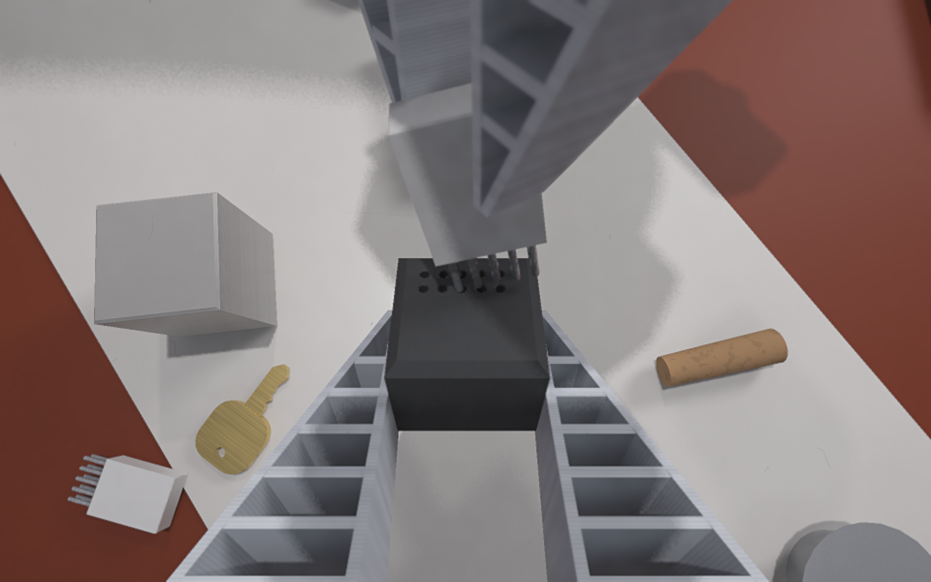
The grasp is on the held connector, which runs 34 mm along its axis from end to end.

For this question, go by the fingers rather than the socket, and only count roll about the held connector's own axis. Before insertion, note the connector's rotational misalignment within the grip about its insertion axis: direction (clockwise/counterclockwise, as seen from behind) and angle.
Clockwise, 30.4°
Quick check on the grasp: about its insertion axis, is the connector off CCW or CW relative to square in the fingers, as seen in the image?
CW
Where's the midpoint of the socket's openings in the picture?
[461, 281]
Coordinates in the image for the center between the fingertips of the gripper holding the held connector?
[471, 164]
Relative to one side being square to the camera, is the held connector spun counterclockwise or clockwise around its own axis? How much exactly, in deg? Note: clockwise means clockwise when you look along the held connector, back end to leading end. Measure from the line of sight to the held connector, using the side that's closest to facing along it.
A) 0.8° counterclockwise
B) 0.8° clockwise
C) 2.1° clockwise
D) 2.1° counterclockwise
C
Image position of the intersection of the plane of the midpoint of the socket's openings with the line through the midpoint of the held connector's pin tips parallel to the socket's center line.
[495, 280]
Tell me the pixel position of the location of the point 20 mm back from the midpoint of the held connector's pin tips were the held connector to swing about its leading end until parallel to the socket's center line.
[502, 186]
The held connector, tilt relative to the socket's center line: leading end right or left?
right
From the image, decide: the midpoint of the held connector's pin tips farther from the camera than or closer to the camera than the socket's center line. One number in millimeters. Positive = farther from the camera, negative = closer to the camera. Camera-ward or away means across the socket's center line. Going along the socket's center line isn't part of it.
0.4
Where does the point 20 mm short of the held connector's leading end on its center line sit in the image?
[475, 187]
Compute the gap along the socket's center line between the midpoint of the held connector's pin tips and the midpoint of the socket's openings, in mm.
1.7
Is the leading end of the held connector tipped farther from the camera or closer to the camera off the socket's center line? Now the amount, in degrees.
0.5° closer
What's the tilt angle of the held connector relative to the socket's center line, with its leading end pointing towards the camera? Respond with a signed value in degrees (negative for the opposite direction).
0.5
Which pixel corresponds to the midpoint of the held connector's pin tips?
[496, 274]
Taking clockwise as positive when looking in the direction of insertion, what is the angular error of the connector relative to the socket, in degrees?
-5.3°
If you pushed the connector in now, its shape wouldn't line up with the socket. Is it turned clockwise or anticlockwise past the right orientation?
It's turned anticlockwise past it.
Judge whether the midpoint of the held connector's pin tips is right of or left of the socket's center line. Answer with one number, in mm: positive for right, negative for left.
6.3
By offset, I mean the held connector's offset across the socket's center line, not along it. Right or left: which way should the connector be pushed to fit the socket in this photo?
It should be pushed to the left.
